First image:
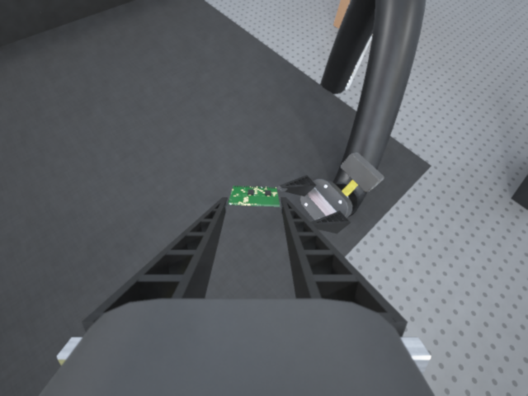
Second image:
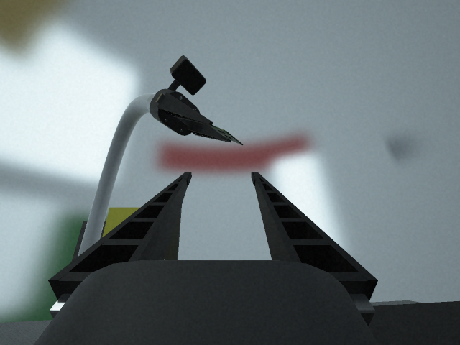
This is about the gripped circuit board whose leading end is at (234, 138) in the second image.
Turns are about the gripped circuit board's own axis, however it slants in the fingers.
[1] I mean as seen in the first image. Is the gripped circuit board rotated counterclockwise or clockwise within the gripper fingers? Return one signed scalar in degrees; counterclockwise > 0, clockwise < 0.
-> -3
